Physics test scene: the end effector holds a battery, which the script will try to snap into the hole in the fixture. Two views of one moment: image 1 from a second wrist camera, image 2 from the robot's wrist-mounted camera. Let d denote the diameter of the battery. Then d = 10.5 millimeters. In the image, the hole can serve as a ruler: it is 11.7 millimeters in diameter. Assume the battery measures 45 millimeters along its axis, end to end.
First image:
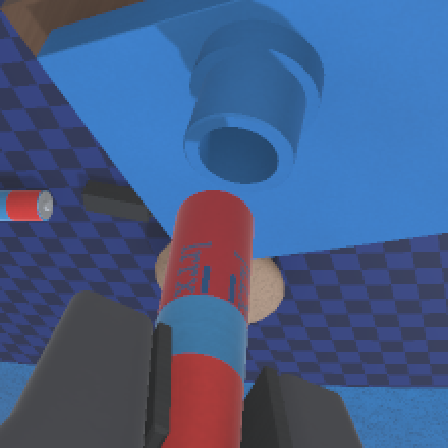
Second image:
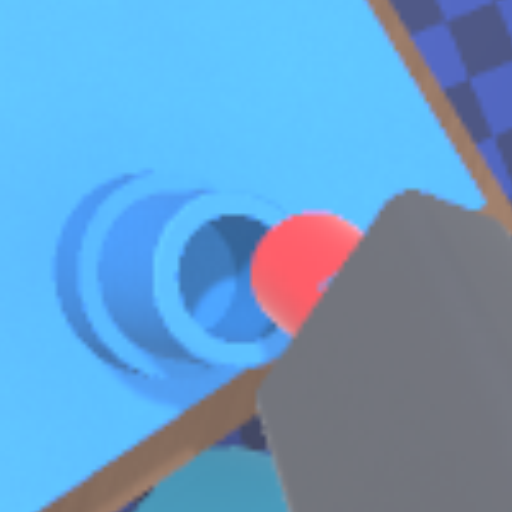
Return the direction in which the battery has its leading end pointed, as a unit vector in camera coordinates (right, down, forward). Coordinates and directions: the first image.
[0.11, -0.45, 0.88]
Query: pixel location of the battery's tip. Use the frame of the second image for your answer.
(309, 269)
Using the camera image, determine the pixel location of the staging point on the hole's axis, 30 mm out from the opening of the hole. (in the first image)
(187, 336)
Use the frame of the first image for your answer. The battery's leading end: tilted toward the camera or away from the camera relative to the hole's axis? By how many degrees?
away, 19°
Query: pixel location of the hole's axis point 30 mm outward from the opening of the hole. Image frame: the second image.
(431, 291)
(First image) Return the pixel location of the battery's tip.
(214, 221)
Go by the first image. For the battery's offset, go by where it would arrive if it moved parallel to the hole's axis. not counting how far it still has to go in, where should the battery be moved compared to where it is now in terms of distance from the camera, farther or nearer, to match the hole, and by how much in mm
nearer, 1.2 mm
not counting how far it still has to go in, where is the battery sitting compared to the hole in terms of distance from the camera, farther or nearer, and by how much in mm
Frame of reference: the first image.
farther, 1.2 mm
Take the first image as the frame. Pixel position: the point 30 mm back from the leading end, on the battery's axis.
(194, 382)
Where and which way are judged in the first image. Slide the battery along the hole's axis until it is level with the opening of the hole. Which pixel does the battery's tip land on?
(232, 160)
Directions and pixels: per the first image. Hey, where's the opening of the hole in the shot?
(237, 156)
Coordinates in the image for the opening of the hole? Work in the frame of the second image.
(237, 278)
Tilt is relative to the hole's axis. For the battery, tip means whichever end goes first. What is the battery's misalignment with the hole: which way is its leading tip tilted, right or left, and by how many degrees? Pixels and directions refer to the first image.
Left, 5 degrees
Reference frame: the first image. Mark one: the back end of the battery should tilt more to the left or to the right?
left
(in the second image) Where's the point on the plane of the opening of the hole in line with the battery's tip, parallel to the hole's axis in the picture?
(244, 265)
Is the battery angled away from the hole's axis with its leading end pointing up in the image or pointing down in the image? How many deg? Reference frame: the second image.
up, 18°
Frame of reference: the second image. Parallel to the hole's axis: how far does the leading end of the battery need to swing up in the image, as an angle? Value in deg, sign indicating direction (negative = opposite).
-18
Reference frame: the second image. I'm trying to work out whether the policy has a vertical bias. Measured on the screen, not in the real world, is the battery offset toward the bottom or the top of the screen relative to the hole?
Top
